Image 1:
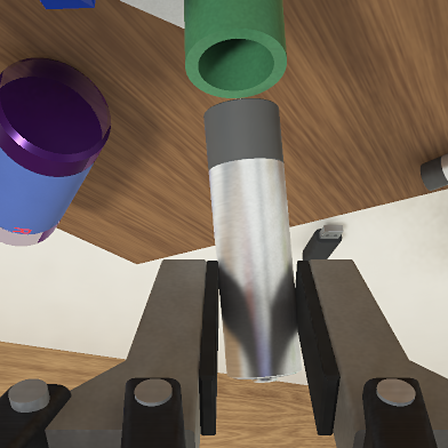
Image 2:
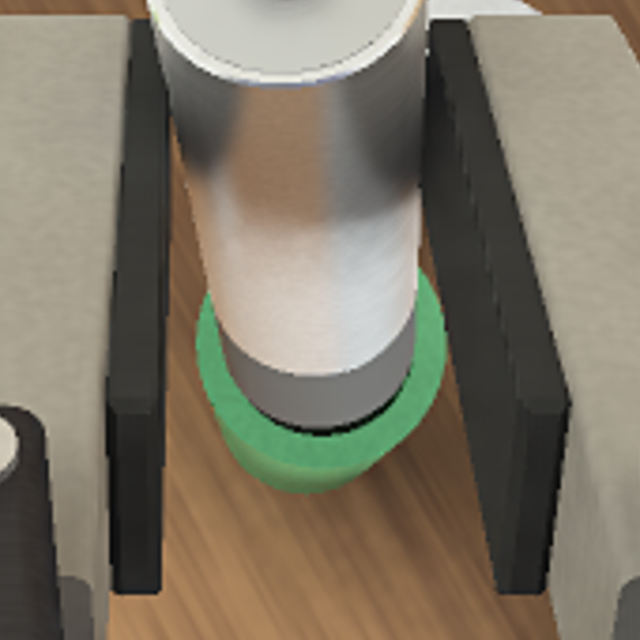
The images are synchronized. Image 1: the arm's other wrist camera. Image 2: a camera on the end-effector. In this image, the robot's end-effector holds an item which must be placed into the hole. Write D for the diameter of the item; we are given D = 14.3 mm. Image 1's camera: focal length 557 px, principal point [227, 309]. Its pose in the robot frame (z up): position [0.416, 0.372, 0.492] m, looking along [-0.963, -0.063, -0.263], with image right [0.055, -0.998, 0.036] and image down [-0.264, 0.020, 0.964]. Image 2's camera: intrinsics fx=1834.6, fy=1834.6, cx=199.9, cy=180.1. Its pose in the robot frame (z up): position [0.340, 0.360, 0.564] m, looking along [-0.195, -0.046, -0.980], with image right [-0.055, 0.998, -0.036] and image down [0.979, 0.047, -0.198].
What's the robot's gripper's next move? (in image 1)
Tilt the item's tail end 2° left and 16° towards the camera, pivoting on its tip. Move the item 0.5 mm left and 0.8 mm away from the camera. Then guide it straight in.
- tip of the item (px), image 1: [241, 111]
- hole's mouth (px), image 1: [236, 66]
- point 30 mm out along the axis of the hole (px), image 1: [242, 206]
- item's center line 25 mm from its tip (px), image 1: [252, 242]
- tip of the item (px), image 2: [318, 337]
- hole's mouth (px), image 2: [320, 342]
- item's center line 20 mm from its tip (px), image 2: [308, 220]
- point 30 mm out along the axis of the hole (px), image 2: [334, 290]
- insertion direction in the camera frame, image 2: [0.04, 0.20, 0.98]
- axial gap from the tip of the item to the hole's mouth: 10.6 mm
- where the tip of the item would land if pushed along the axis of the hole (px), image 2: [314, 352]
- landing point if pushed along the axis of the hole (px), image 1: [238, 63]
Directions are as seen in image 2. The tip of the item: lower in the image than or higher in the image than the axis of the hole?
lower
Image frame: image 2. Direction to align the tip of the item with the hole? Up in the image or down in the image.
up
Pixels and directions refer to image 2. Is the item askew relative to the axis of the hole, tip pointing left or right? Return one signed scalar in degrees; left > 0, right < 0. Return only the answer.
-3
